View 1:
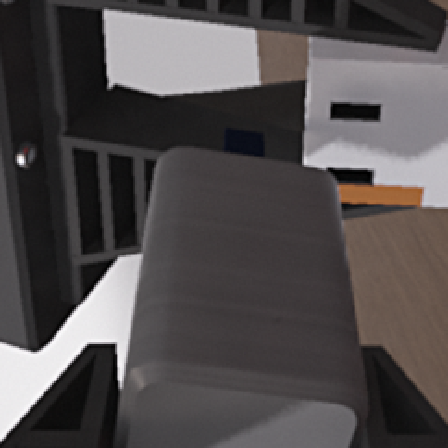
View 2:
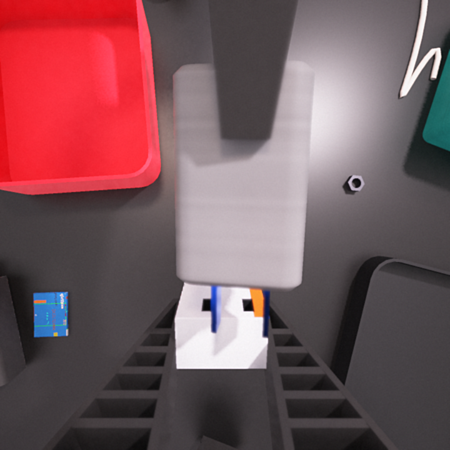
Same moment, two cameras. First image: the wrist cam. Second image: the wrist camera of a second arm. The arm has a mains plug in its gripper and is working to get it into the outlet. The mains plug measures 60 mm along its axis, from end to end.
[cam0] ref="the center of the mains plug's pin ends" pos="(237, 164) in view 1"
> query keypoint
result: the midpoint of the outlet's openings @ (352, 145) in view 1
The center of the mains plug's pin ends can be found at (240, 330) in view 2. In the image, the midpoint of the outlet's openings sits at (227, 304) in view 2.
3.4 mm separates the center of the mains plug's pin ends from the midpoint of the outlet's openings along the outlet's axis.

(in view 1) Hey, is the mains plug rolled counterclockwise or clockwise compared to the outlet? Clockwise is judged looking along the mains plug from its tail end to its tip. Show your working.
Across its tip, its midline runs from (218, 161) to (255, 167)
Matched to the outlet, that would run from (218, 164) to (256, 165)
So it's rolled about 9° clockwise
So: clockwise
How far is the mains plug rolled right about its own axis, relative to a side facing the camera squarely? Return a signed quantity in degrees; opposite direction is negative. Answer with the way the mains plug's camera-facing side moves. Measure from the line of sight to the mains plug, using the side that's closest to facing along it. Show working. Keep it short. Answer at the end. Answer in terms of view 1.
Across its tip, its midline runs from (218, 161) to (255, 167)
Square to the camera, that would run from (218, 164) to (256, 165)
So it's rolled about 9° right
So: 9
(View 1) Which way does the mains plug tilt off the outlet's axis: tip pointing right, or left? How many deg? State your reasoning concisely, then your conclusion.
Tip at (237, 164)
50 mm back along its center line: (233, 397)
If it were straight, that would be at (203, 395)
The difference has a component of 29.4 px right
At about 8.32 px/mm, that's 29.4 / 8.32 = 3.5 mm
Its tail end leans asin(3.5 / 50) = 4° that way, so its tip points left
So: 4 deg left
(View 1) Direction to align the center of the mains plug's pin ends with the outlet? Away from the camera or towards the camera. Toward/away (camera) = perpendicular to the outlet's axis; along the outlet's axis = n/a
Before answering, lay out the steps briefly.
View 1: tip at (237, 164), outlet at (352, 145)
View 2: tip at (240, 330), outlet at (227, 304)
Let g be the gap along the axis, d the offset away from view 1's camera, and s the offset to the right in view 1
s ≈ -18.9 mm
In view 1 it looks 2.5 mm out along the axis: 0.53 g + 0.84 d + 0.09 s = 2.5
In view 2 it looks -6.3 mm out along the axis: 0.87 g + 0.01 d + 0.49 s = -6.3
Solving: g = 3.4 mm, d = 2.9 mm
So: towards
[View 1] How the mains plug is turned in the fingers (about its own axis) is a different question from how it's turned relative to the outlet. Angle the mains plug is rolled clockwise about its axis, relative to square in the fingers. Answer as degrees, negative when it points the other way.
9
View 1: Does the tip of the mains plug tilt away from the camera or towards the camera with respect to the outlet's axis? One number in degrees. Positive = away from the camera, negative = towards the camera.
0
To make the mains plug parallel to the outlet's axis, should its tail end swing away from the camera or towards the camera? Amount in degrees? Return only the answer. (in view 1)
0 deg
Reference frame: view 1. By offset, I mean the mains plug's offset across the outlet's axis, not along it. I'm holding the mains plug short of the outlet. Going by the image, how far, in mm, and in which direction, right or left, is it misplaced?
18.9 mm, left
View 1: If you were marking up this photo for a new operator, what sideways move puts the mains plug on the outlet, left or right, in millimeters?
Right, 18.9 mm
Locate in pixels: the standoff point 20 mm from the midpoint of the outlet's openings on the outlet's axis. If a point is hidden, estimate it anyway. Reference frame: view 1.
(355, 217)
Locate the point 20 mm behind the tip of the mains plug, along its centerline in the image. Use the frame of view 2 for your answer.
(242, 255)
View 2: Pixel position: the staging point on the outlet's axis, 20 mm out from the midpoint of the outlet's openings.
(228, 244)
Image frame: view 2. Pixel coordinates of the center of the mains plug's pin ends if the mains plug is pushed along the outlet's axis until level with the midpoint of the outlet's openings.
(240, 341)
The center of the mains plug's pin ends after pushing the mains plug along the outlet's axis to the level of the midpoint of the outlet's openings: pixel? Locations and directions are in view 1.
(238, 153)
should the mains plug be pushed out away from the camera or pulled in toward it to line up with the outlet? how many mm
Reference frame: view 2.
pushed out away from the camera, 18.8 mm
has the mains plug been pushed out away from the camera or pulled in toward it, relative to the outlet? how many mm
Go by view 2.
pulled in toward the camera, 18.8 mm
